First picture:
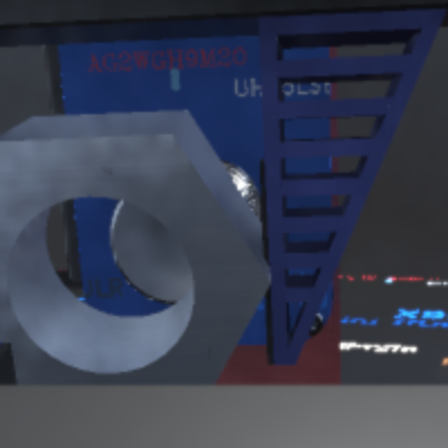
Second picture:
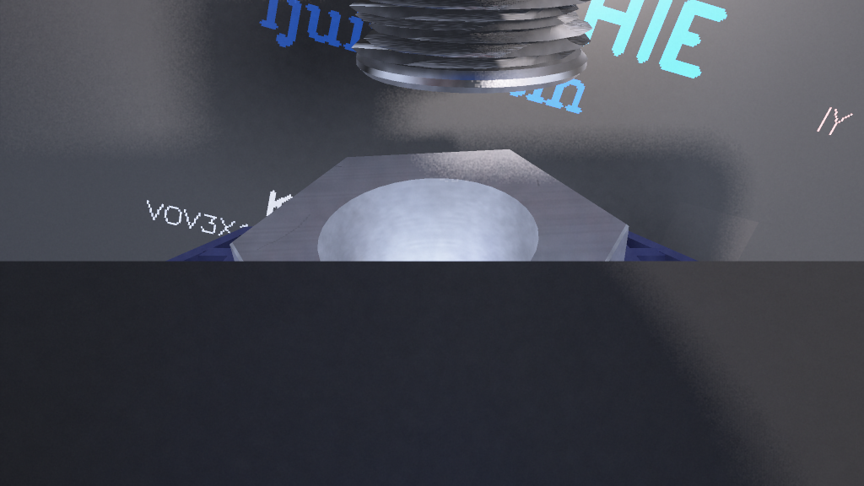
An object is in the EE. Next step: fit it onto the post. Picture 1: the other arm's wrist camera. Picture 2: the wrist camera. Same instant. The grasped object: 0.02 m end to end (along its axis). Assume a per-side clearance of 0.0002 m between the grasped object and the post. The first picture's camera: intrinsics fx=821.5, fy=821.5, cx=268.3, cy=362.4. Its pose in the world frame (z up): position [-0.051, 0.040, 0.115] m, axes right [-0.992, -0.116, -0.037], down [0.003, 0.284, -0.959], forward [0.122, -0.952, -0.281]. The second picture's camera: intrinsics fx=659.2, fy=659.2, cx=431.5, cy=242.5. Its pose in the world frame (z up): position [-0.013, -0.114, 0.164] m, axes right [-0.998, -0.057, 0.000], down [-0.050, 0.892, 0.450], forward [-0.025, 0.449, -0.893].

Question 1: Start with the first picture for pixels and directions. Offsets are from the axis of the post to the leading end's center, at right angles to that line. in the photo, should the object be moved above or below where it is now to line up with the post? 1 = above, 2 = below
2

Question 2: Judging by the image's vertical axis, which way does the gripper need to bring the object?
Down

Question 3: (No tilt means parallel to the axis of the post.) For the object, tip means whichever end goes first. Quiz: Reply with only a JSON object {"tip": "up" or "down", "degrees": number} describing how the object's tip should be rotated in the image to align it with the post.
{"tip": "down", "degrees": 8.5}

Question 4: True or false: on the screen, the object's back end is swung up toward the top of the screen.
False

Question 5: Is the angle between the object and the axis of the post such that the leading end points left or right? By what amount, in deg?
left, 3.3°
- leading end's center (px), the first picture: [125, 243]
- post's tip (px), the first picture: [174, 240]
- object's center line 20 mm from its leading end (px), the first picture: [101, 288]
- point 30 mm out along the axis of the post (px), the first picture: [138, 270]
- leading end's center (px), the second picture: [427, 233]
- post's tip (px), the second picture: [470, 66]
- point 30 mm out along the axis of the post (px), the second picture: [463, 316]
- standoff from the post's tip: 17.7 mm
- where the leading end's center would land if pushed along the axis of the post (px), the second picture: [427, 71]
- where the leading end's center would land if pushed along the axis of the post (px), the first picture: [149, 228]

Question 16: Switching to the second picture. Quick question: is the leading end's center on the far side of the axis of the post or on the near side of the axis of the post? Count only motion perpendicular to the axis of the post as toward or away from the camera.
near side

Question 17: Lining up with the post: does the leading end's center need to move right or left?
right

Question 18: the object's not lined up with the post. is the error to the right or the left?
to the left

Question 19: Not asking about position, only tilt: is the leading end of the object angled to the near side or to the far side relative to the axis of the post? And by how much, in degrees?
near side, 8.7°
